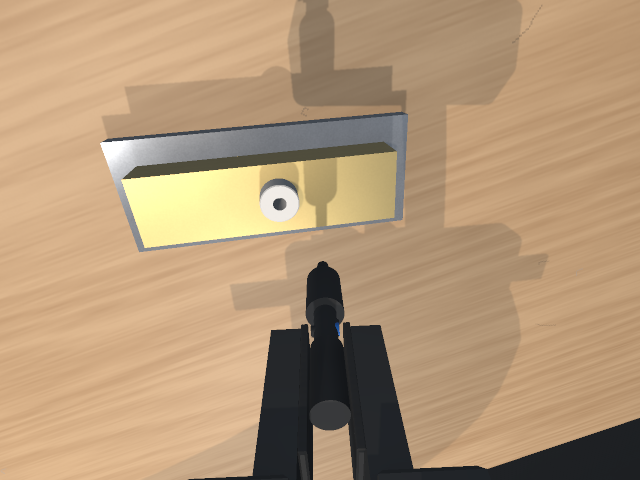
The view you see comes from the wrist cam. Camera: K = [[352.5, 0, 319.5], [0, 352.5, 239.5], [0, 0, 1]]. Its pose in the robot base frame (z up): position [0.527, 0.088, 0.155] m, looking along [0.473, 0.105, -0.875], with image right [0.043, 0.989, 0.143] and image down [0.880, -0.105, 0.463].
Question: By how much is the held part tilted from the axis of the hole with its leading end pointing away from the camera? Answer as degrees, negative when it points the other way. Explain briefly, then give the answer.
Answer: Leading end at [322, 265]
50 mm back along its center line: [326, 349]
If it were straight, that would be at [349, 360]
The difference has a component of 14.0 px toward the camera
At about 2.61 px/mm, that's 14.0 / 2.61 = 5.4 mm
Its back end leans asin(5.4 / 50) = 6° that way, so its leading end points away from the camera
Final answer: +6

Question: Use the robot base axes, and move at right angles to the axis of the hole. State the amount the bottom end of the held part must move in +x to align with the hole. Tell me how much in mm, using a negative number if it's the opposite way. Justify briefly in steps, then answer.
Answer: Move right ≈ -11.1 mm, along [-0.12, 0.99, 0.00]
Move away from the camera ≈ -28.5 mm, along [0.99, 0.12, 0.00]
x: -11.1 × -0.12 + -28.5 × 0.99 = -26.9 mm
Final answer: -26.9

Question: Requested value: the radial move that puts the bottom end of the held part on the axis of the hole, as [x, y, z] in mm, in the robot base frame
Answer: [-26.9, -14.5, 0.0]

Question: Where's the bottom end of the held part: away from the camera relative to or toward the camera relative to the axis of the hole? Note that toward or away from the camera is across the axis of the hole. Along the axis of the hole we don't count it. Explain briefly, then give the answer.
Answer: Leading end at [322, 265], hole at [279, 204]
Gap along the axis ≈ 3.1 mm
Pushed straight in, it lands at [321, 261]
Its miss has a component of 64.9 px away from the camera
Scale that way ≈ 2.28 px/mm
Offset = 64.9 / 2.28 = 28.5 mm
Final answer: away

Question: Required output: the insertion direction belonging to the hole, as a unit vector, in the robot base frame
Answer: [0.00, 0.00, -1.00]

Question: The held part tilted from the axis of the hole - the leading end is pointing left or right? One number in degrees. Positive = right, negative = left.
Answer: +6

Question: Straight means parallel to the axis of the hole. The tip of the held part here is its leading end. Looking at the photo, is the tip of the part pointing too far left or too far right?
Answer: It's pointing too far right.

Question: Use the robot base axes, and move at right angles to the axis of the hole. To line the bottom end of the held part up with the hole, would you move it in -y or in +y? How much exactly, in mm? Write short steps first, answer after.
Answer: Move right ≈ -11.1 mm, along [-0.12, 0.99, 0.00]
Move away from the camera ≈ -28.5 mm, along [0.99, 0.12, 0.00]
y: -11.1 × 0.99 + -28.5 × 0.12 = -14.4 mm
Final answer: -y, 14.4 mm

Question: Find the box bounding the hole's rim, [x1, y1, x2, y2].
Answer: [272, 197, 286, 210]

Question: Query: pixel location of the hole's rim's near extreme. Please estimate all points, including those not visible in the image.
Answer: [278, 197]

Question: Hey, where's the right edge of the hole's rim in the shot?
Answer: [286, 202]

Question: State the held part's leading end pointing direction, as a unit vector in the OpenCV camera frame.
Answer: [-0.02, -0.39, 0.92]

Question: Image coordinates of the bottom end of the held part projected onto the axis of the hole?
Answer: [280, 207]
